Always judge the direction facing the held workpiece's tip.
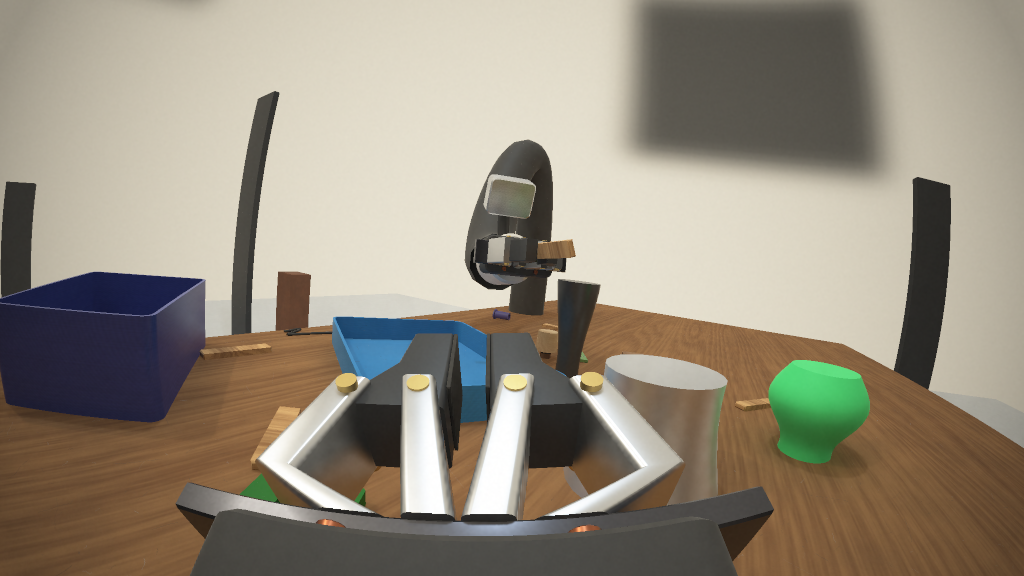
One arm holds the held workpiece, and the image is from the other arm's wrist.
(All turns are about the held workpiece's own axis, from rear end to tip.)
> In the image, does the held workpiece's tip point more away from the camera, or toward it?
Toward
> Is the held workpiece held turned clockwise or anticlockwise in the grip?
Anticlockwise
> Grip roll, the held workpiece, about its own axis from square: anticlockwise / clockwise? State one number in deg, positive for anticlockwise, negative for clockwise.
20
